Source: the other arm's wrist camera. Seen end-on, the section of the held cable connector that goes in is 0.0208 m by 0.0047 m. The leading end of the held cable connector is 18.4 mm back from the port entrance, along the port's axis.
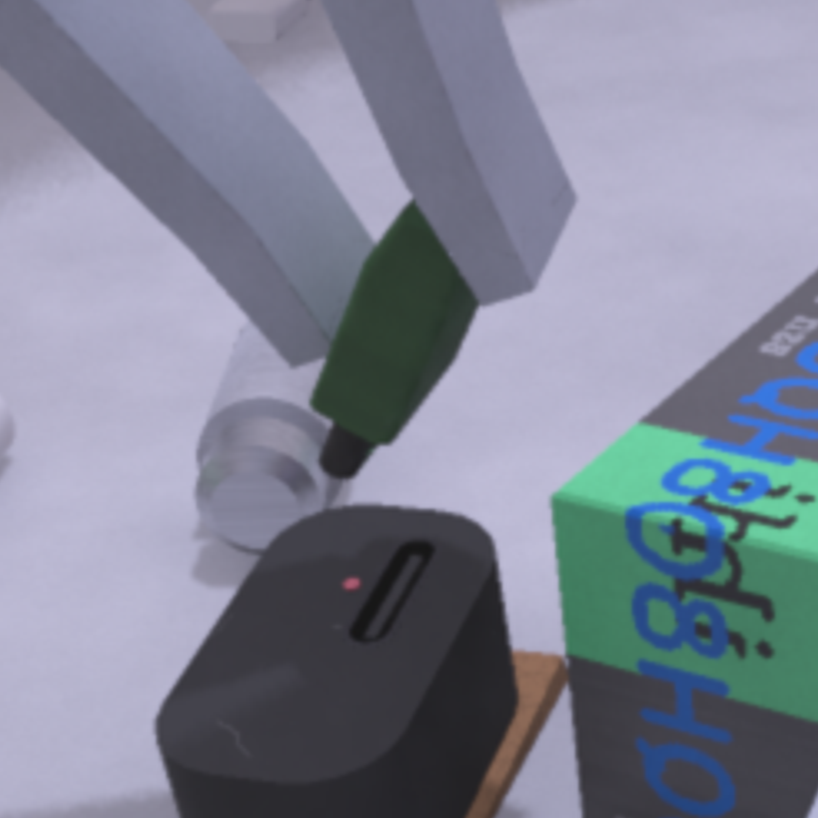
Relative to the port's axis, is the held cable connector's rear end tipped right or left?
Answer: right

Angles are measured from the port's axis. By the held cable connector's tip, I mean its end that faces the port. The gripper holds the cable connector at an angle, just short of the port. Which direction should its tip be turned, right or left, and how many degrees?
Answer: Right, 27.5 degrees

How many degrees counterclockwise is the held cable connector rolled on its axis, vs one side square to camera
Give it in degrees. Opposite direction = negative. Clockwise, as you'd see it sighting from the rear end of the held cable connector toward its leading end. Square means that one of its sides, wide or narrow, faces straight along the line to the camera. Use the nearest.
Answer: -8.4

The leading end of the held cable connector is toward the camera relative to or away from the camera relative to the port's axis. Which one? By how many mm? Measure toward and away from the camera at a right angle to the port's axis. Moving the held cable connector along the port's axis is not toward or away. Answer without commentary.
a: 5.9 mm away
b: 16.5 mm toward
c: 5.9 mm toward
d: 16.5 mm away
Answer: a

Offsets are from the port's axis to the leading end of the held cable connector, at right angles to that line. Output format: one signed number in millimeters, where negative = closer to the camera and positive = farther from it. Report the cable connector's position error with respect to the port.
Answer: 5.9

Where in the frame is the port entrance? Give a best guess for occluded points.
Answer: (392, 590)

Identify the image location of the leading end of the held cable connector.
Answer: (361, 437)

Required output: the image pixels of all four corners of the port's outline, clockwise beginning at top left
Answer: (402, 539), (440, 543), (382, 644), (342, 640)

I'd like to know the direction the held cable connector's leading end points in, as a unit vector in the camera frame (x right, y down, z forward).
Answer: [-0.42, 0.69, 0.59]

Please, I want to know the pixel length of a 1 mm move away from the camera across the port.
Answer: 4.8

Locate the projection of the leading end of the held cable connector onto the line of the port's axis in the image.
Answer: (367, 463)

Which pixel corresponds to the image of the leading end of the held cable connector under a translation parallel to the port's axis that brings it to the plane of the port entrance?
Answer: (386, 563)

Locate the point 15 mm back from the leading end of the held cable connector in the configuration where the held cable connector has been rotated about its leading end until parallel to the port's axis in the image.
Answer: (339, 325)
